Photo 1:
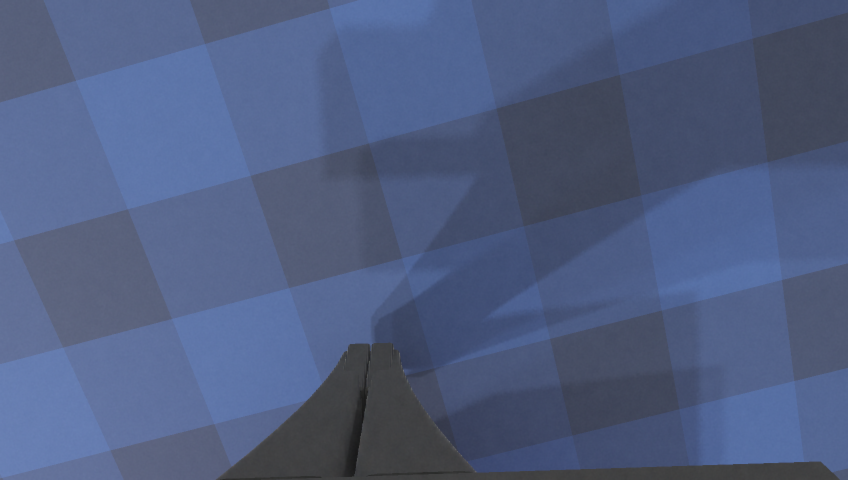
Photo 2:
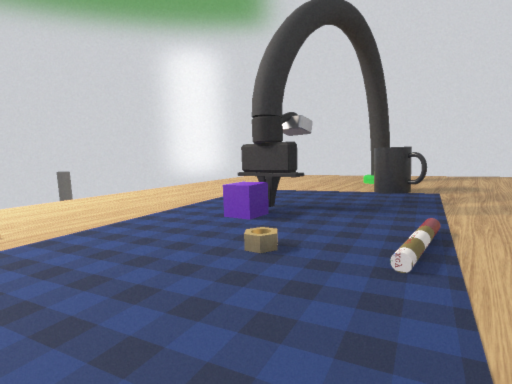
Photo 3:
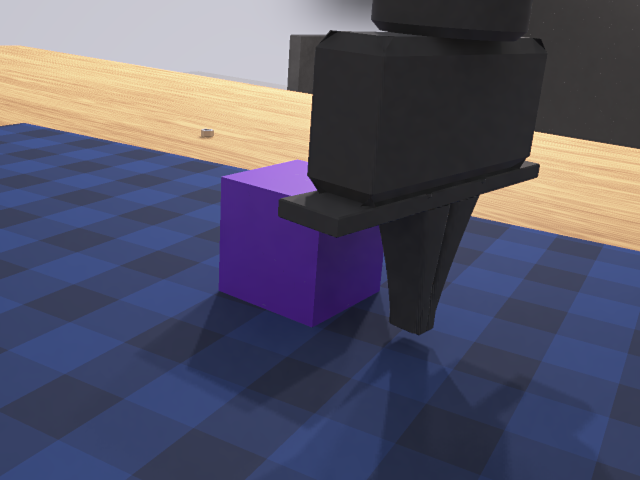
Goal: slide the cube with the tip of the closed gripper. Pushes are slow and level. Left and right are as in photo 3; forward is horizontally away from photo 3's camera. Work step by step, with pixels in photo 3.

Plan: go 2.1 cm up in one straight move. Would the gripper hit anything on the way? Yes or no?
Path of the gripper's tip: [410, 325] to [417, 273]
Height above the table: 0.5 cm to 2.6 cm
Nothing is in the way.
Answer: No
